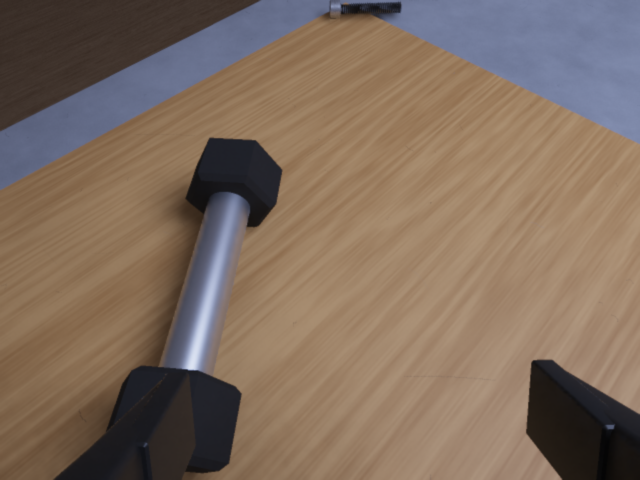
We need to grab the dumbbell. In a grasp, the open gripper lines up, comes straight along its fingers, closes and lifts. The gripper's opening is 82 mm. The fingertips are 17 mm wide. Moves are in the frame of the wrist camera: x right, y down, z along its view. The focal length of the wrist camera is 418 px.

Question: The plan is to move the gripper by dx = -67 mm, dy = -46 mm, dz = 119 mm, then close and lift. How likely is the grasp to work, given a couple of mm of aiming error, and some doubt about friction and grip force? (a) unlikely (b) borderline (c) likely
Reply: b

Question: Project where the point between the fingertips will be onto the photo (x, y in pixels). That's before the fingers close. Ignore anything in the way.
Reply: (213, 227)

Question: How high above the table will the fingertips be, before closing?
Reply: 32 mm

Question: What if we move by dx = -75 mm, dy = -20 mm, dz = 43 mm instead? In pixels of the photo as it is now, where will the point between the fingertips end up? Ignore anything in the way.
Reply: (133, 296)

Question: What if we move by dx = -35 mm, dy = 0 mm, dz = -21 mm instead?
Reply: (191, 445)

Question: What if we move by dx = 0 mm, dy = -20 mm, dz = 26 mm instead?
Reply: (352, 306)

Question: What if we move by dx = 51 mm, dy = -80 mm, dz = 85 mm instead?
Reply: (455, 151)

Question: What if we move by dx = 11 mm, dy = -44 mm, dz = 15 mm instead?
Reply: (396, 227)

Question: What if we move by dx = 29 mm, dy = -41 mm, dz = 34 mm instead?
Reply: (440, 236)

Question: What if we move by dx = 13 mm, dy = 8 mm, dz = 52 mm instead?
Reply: (382, 369)

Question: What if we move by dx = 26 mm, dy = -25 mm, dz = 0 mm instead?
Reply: (467, 302)
